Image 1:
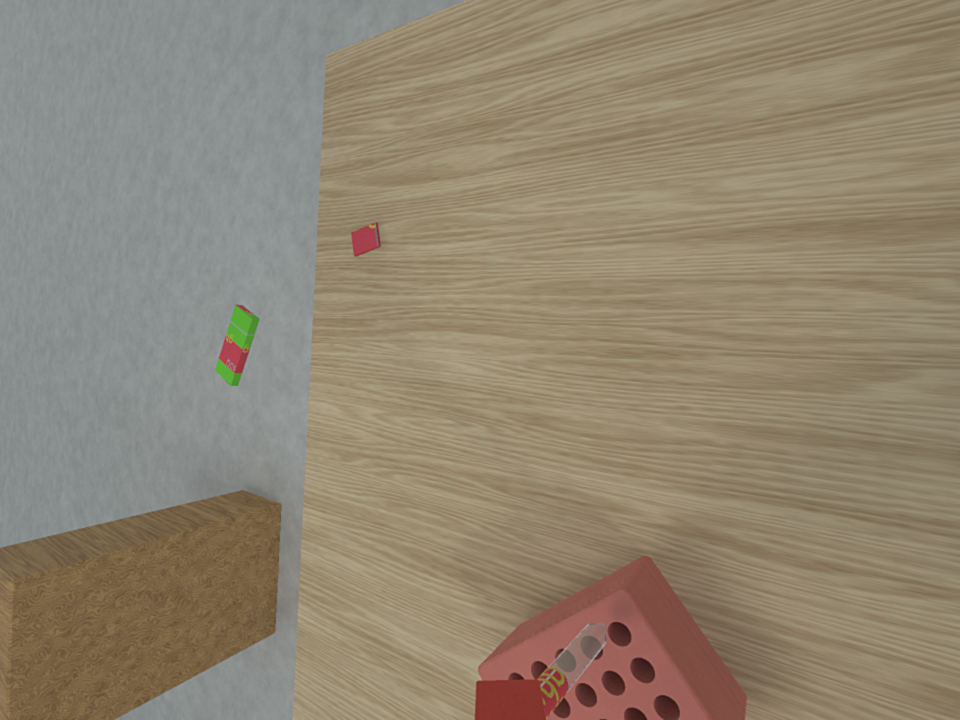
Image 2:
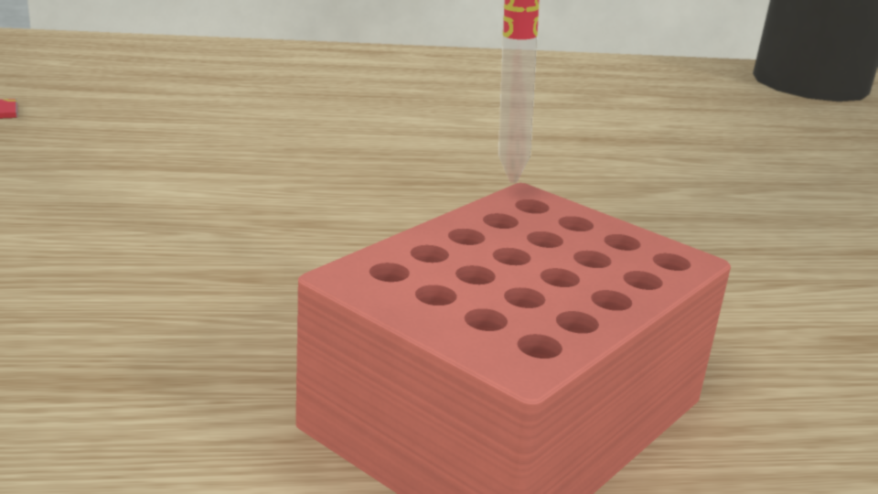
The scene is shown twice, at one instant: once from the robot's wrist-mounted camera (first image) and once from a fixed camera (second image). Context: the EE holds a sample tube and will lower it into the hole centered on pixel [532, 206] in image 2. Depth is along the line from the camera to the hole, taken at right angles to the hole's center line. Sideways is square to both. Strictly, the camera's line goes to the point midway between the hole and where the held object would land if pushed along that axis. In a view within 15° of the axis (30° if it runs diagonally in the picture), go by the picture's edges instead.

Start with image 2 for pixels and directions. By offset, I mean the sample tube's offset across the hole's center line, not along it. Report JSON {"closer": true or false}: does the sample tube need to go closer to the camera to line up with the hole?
{"closer": true}
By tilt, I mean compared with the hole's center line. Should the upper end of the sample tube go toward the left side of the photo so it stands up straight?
No
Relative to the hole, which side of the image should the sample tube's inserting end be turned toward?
Left
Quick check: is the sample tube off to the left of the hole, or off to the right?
It's off to the left.
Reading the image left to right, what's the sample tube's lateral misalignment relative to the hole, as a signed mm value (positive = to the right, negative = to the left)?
-6 mm
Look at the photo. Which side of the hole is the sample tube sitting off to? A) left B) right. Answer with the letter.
A
